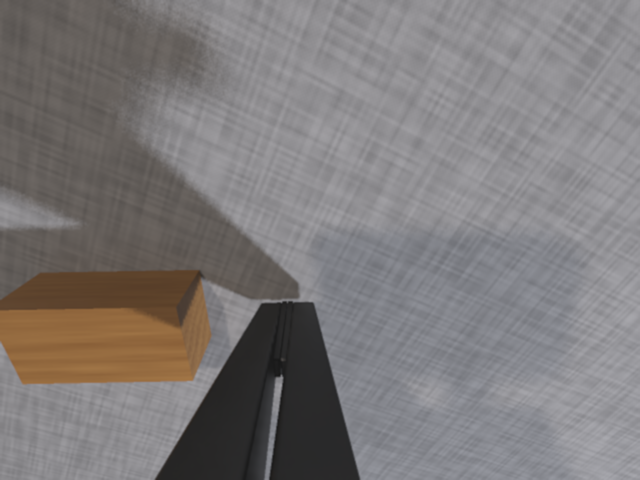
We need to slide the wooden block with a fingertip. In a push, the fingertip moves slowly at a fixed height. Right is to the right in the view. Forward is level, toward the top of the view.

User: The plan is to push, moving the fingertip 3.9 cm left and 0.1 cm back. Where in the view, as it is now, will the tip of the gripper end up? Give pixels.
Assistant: [164, 313]

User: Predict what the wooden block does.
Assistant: It slides along with almost no turn.

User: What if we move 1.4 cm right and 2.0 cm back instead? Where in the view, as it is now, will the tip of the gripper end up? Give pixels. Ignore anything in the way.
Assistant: [331, 357]
